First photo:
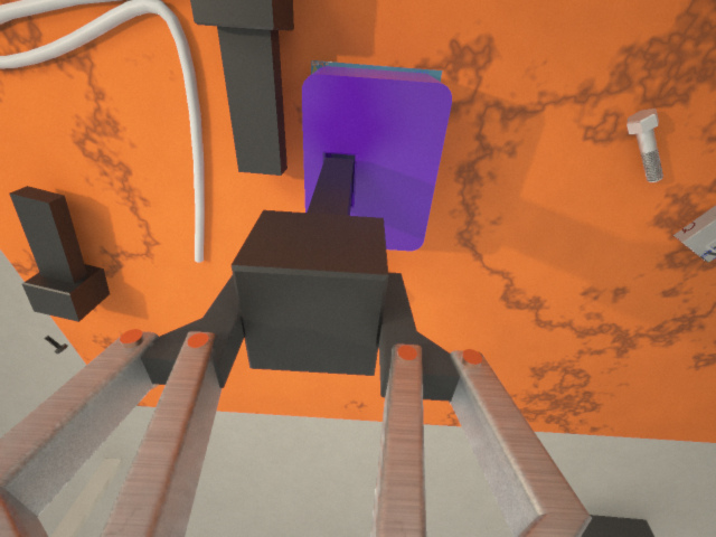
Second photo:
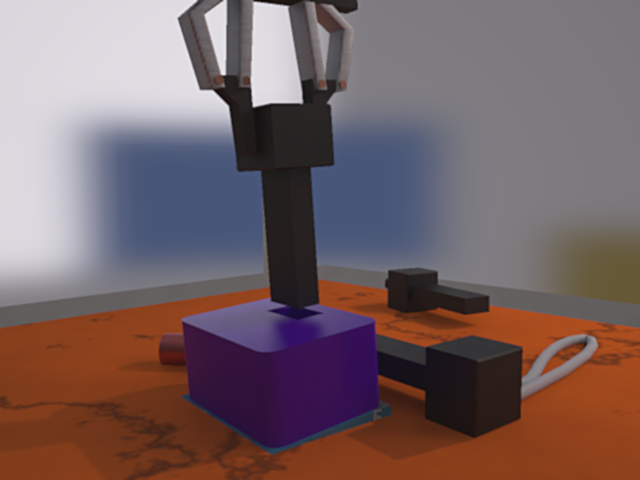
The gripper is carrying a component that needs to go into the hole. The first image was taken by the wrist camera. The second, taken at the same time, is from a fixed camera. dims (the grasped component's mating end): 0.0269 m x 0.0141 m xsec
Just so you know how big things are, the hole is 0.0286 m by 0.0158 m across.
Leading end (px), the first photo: [338, 184]
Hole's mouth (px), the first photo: [339, 181]
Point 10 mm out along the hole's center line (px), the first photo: [337, 188]
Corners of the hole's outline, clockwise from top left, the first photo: [324, 153], [355, 155], [352, 207], [324, 205]
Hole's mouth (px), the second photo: [294, 311]
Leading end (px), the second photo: [294, 302]
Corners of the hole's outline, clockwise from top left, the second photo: [268, 310], [291, 305], [321, 313], [298, 319]
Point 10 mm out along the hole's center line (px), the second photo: [293, 294]
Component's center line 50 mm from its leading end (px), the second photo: [288, 212]
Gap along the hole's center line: 5 mm
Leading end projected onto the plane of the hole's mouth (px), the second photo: [295, 312]
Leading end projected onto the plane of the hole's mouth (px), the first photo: [339, 180]
